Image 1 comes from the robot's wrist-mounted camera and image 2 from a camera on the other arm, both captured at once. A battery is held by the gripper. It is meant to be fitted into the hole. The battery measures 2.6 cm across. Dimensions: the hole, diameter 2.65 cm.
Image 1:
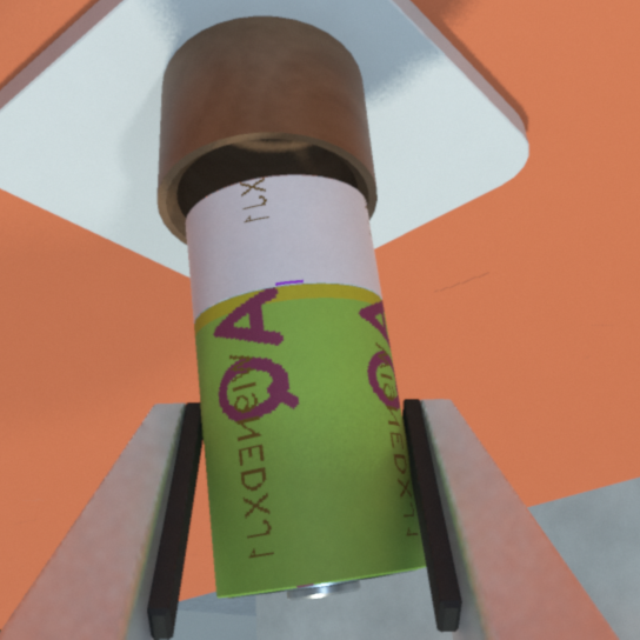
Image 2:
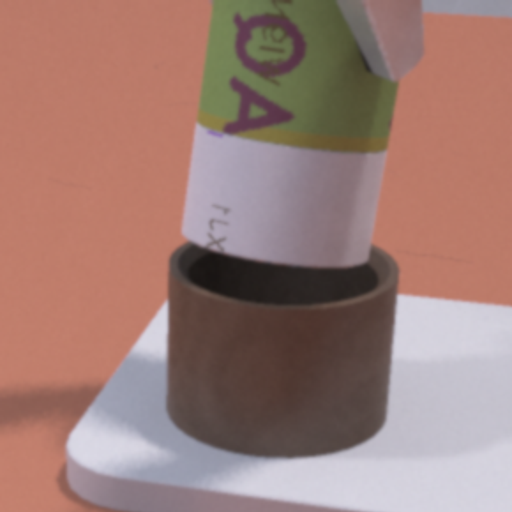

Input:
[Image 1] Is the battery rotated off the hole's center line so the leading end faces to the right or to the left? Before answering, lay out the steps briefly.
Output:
Leading end at [276, 216]
50 mm back along its center line: [323, 584]
If it were straight, that would be at [295, 580]
The difference has a component of 29.2 px to the right
At about 8.52 px/mm, that's 29.2 / 8.52 = 3.4 mm
Its tail end leans asin(3.4 / 50) = 4° that way, so its leading end points to the left
=> left
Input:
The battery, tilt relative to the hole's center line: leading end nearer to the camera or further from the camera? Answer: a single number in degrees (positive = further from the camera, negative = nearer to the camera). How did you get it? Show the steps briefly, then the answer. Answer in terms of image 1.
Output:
If it were straight, the battery would be seen about 54° from end-on
It's seen about 65° from end-on
Its tail end leans 65 - 54 = 11° further from the camera, so its leading end points nearer to the camera
=> -11
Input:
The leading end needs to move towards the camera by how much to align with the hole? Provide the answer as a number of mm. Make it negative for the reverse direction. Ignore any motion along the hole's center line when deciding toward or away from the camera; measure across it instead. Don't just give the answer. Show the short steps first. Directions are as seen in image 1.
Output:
Image 1: leading end at [276, 216], hole at [268, 206]
Image 2: leading end at [274, 246], hole at [283, 265]
Let g be the gap along the axis, d the offset away from image 1's camera, and s the offset to the right in image 1
s ≈ 1.1 mm
In image 1 it looks 1.5 mm out along the axis: 0.8 g + 0.59 d = 1.5
In image 2 it looks -1.3 mm across the axis (right is positive): 0.79 d - 0.61 s = -1.3
Solving: g = 2.5 mm, d = -0.8 mm
=> -0.8
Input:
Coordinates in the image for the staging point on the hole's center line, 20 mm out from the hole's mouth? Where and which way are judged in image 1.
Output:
[274, 327]
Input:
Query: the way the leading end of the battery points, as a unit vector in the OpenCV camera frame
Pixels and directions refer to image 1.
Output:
[-0.14, -0.93, 0.33]
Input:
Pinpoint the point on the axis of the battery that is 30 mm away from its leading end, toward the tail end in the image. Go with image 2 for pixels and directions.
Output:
[309, 22]
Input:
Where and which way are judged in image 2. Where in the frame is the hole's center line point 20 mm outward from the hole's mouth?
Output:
[290, 122]
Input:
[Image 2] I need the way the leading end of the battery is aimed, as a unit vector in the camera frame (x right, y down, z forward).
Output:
[-0.13, 0.93, 0.34]
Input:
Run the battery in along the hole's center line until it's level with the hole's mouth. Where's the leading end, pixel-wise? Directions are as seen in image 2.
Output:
[273, 263]
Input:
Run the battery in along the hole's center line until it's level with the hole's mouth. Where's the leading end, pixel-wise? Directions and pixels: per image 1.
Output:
[276, 202]
